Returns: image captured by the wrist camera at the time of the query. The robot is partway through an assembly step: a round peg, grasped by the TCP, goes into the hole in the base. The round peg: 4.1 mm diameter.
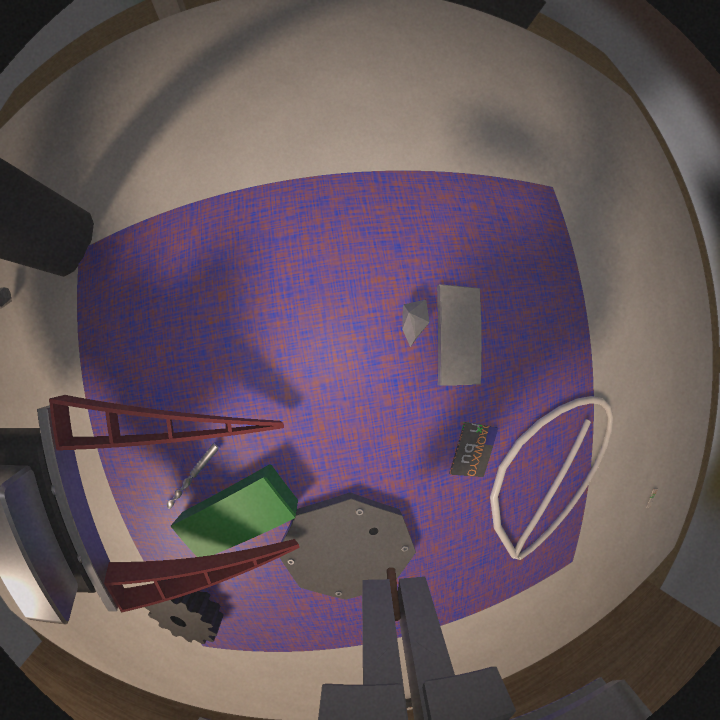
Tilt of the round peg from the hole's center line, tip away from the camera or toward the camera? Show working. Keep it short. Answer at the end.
If it were straight, the round peg would be seen about 45° from end-on
It's seen about 55° from end-on
Its tail end leans 55 - 45 = 10° away from the camera, so its tip points toward the camera
=> toward
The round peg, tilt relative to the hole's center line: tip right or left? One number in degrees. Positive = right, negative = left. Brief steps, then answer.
Tip at (390, 568)
20 mm back along its center line: (394, 603)
If it were straight, that would be at (400, 598)
The difference has a component of 7.9 px left
At about 2.45 px/mm, that's 7.9 / 2.45 = 3.2 mm
Its tail end leans asin(3.2 / 20) = 9° that way, so its tip points right
=> 9
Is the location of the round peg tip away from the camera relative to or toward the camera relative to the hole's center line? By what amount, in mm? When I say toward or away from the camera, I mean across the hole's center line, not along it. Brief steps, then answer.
Tip at (390, 568), hole at (373, 531)
Gap along the axis ≈ 34.8 mm
Pushed straight in, it lands at (377, 529)
Its miss has a component of 0.8 px toward the camera
Scale that way ≈ 1.35 px/mm
Offset = 0.8 / 1.35 = 0.6 mm
=> 0.6 mm toward
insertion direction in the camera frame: [-0.12, -0.02, 0.99]
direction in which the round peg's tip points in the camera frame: [0.00, -0.22, 0.97]
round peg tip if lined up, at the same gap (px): (385, 571)
